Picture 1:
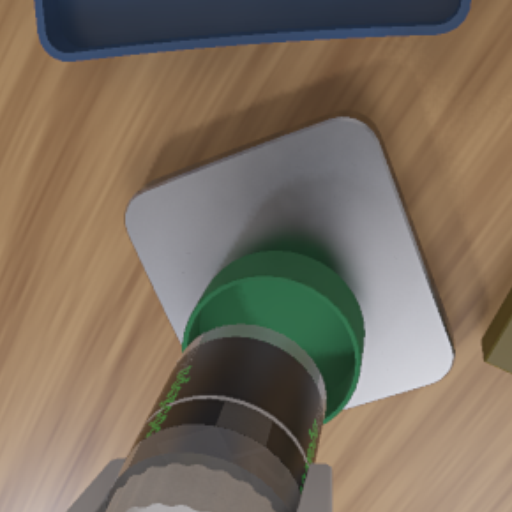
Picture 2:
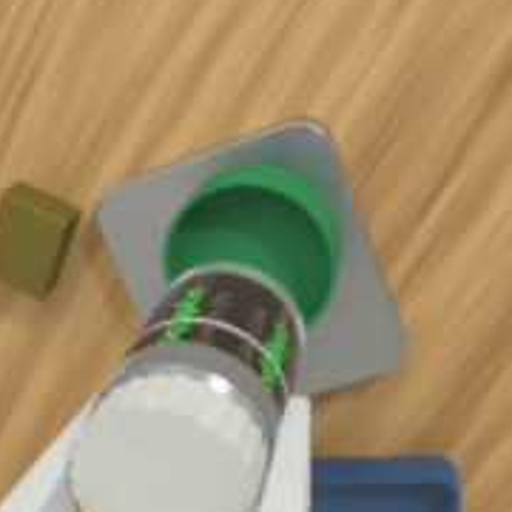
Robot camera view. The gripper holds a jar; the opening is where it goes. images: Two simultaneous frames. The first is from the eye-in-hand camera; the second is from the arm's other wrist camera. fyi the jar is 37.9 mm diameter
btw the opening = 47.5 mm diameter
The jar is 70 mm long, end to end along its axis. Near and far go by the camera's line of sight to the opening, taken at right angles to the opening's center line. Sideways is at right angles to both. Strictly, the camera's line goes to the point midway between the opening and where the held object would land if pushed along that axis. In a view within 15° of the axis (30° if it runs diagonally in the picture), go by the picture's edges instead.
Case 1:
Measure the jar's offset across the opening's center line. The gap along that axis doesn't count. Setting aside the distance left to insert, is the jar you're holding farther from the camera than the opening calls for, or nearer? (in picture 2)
Farther

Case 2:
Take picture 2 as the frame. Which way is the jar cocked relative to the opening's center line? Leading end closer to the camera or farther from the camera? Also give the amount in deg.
0°
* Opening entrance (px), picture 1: (270, 359)
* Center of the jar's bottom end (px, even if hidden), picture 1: (249, 391)
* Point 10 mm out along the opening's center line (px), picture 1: (264, 377)
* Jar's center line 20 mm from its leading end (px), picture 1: (234, 435)
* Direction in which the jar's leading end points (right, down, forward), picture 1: [0.00, -0.42, 0.91]
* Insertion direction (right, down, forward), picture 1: [0.00, -0.42, 0.91]
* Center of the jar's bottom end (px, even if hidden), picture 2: (230, 329)
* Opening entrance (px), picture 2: (248, 266)
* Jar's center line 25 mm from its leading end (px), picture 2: (210, 376)
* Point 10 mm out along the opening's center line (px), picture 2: (242, 279)
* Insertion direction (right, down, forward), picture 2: [0.00, -0.34, 0.94]
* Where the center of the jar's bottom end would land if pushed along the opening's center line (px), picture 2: (249, 287)
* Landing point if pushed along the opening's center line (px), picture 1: (268, 339)
